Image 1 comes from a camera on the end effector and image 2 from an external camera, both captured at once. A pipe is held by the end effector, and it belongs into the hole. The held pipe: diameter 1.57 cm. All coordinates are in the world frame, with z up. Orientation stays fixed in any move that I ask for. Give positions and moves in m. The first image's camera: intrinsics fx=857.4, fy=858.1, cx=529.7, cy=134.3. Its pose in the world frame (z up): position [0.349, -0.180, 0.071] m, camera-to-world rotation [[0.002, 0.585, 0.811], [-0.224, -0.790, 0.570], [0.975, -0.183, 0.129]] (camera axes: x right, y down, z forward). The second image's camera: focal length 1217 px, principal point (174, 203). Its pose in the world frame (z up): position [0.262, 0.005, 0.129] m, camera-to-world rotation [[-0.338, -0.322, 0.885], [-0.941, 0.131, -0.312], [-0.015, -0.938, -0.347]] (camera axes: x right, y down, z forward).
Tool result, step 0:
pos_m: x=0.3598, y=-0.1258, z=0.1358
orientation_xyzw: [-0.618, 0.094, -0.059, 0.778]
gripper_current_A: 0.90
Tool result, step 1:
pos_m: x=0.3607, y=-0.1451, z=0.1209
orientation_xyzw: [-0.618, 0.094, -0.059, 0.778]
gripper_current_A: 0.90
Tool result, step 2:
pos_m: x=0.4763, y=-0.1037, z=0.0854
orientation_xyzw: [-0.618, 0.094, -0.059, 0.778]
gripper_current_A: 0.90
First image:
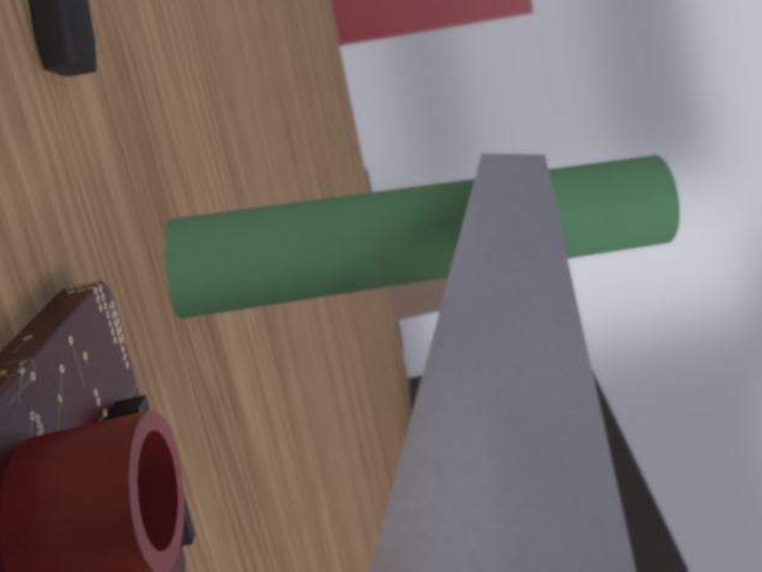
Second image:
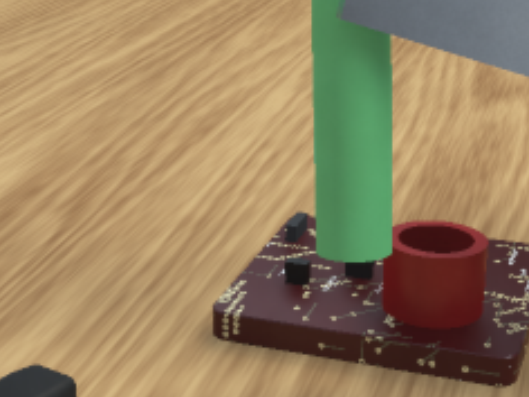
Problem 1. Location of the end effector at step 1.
x=0.3607, y=-0.1451, z=0.1209
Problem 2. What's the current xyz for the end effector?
x=0.4763, y=-0.1037, z=0.0854
